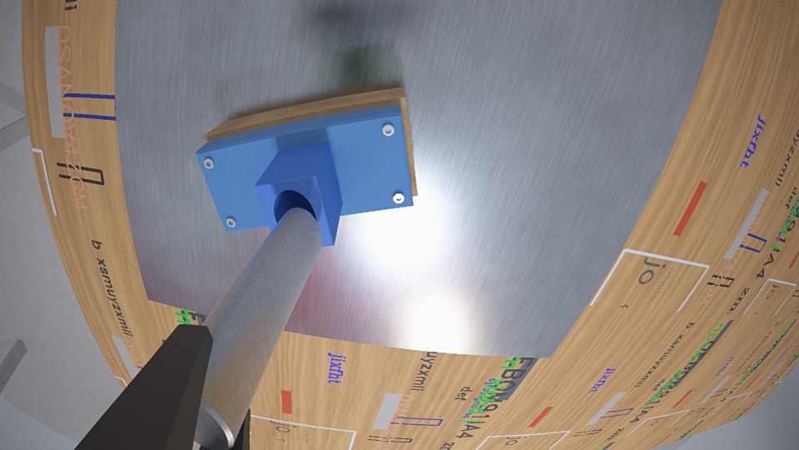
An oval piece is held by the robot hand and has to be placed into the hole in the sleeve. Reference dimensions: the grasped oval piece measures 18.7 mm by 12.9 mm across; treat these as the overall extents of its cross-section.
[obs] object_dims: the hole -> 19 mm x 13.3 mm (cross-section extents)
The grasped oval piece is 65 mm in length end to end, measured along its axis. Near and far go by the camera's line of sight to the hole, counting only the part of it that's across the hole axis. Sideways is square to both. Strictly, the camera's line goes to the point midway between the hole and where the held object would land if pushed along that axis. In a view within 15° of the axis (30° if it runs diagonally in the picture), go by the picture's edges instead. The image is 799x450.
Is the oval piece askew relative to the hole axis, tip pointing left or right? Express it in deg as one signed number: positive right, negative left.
8
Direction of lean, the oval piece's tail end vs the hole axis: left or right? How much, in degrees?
8° left
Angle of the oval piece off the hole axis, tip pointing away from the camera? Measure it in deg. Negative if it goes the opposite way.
3
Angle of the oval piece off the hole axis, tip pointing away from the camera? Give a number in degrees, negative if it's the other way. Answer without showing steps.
3
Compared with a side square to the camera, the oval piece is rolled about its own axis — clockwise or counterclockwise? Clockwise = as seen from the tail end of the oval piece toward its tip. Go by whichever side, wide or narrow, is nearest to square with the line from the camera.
Counterclockwise
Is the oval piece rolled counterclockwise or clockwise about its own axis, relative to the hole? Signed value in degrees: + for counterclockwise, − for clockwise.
-8
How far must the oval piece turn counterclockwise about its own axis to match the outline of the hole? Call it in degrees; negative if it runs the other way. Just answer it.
8
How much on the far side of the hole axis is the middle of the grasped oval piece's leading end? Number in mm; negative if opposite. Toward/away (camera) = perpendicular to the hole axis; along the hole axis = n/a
0
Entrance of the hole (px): x=294, y=216
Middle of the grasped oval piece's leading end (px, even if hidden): x=301, y=235
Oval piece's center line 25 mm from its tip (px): x=271, y=284
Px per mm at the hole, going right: 3.2
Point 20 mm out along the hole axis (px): x=280, y=255
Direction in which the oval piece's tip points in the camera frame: [0.07, -0.44, 0.89]
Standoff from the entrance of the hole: 8 mm
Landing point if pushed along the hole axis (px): x=306, y=221
